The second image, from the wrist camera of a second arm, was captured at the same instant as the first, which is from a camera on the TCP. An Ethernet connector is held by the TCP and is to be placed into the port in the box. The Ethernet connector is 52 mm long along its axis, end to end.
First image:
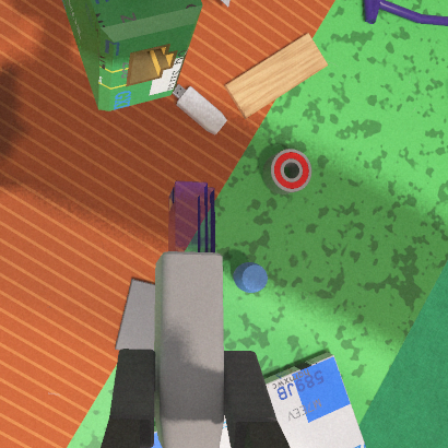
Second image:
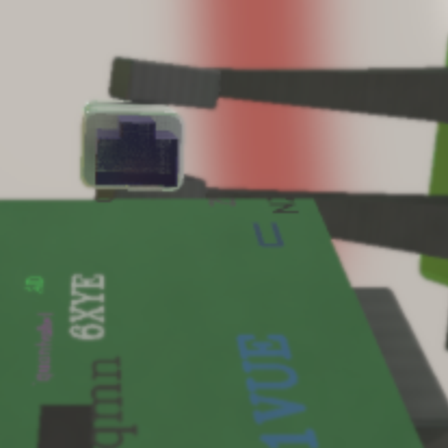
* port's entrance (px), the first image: (146, 66)
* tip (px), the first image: (187, 189)
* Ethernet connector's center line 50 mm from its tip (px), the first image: (186, 435)
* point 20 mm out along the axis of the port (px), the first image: (176, 149)
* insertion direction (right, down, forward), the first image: [-0.32, -0.94, 0.16]
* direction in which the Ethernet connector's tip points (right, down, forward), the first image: [0.02, -0.98, 0.20]
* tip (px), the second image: (137, 162)
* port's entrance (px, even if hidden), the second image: (176, 274)
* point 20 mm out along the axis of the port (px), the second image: (164, 190)
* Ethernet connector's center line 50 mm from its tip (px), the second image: (125, 132)
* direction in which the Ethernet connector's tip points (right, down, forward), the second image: [0.00, 0.00, -1.00]
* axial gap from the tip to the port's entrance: 28 mm
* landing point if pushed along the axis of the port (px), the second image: (146, 273)
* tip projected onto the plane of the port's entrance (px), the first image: (146, 73)

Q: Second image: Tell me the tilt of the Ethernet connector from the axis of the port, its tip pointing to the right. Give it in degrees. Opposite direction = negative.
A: 2

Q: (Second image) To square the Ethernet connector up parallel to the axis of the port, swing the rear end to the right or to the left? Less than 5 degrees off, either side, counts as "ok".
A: ok

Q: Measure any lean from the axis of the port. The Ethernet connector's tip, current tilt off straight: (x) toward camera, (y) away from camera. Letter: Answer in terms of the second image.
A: x

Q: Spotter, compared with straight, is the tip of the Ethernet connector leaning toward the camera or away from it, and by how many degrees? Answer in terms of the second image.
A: Toward the camera, 19°

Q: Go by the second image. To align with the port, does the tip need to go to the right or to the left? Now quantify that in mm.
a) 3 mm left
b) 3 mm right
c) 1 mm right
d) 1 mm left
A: b

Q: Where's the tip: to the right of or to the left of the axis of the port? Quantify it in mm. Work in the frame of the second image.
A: left, 3 mm

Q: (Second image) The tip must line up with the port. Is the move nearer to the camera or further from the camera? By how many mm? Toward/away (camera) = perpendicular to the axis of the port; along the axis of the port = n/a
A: further, 1 mm
